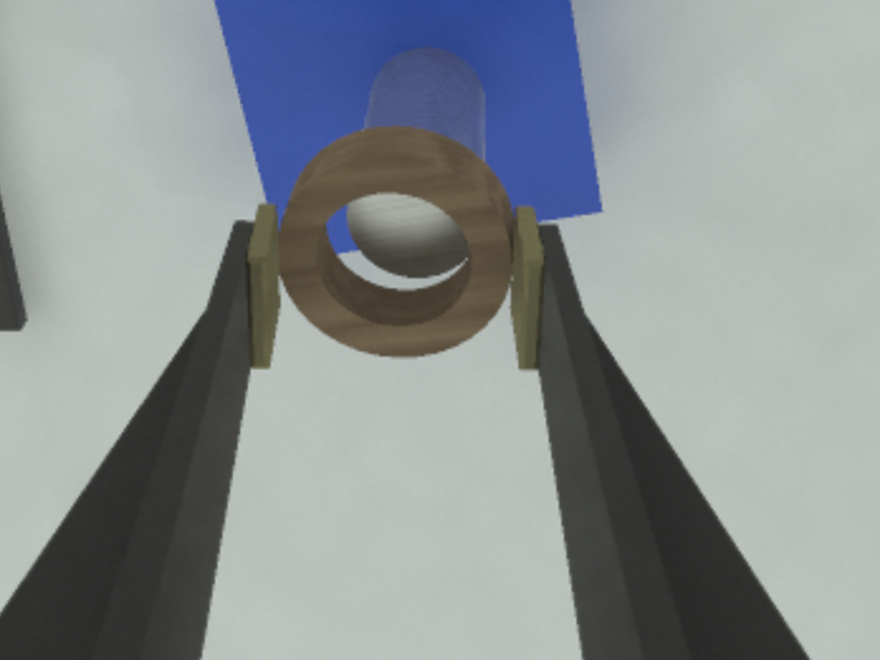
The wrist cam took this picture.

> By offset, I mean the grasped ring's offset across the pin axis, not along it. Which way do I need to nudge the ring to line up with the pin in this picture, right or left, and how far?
Right, 1.6 mm
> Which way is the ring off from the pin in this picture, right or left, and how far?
Left, 1.6 mm
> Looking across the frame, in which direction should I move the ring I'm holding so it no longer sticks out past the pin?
To the right.
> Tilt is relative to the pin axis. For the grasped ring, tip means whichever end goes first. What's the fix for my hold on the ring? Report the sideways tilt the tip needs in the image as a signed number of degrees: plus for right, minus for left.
-2°
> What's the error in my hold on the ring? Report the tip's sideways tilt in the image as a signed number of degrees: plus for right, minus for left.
2°
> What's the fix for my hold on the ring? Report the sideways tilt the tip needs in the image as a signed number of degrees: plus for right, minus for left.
-2°
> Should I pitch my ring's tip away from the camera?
Yes.
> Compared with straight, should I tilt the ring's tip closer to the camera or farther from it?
Farther from the camera.
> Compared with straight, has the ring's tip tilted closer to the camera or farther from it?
Closer to the camera.
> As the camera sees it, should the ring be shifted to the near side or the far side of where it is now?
the far side
